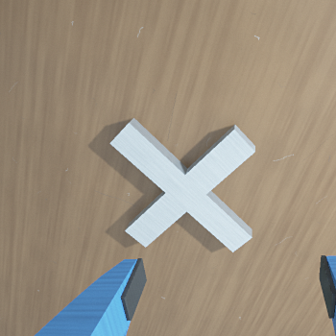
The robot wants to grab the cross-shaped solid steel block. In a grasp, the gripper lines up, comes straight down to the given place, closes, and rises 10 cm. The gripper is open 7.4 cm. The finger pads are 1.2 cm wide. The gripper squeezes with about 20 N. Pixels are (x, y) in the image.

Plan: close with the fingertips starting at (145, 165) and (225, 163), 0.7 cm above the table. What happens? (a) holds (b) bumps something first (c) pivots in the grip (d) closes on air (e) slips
b
